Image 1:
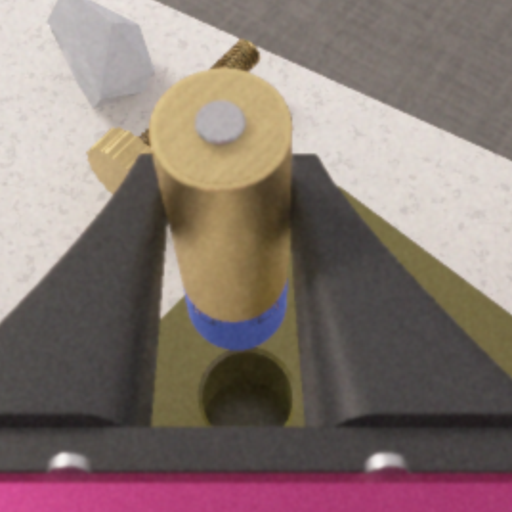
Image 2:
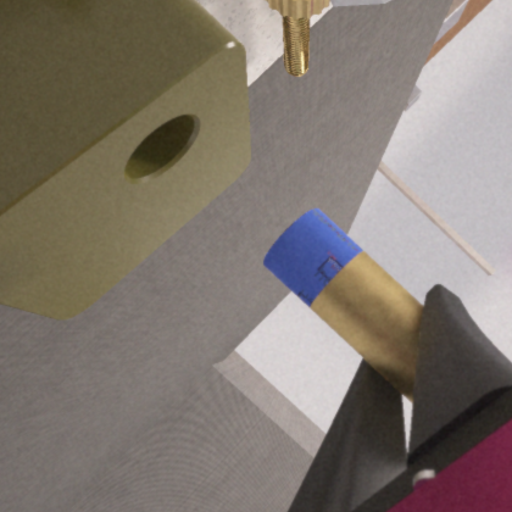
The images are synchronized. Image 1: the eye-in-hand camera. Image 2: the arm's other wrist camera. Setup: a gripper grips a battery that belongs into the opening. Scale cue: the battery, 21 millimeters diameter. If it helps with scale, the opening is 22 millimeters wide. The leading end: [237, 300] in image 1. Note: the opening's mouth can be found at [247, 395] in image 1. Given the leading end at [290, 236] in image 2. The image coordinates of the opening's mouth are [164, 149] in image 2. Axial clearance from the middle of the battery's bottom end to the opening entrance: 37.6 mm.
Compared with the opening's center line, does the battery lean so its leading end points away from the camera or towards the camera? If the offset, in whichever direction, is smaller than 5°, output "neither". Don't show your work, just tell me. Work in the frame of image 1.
neither

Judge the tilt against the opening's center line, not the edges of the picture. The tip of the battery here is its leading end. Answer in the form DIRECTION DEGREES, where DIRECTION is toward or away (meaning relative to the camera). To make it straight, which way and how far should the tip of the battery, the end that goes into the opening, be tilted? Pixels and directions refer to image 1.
toward 3.9

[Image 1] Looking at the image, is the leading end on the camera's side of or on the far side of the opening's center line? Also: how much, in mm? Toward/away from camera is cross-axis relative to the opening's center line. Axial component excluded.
Far side, 7.0 mm

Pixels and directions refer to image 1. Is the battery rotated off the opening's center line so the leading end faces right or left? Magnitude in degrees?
Right, 2.3°
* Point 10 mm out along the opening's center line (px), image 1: [248, 380]
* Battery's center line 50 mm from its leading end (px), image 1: [226, 190]
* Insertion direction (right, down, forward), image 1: [0.00, 0.64, 0.77]
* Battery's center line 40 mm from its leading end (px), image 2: [400, 337]
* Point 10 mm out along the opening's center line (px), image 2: [193, 177]
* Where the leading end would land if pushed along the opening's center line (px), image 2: [186, 138]
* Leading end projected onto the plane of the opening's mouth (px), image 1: [235, 365]

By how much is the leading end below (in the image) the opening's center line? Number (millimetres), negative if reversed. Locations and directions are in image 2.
-6.1

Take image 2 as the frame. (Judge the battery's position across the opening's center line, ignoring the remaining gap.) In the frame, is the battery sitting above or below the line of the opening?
Above
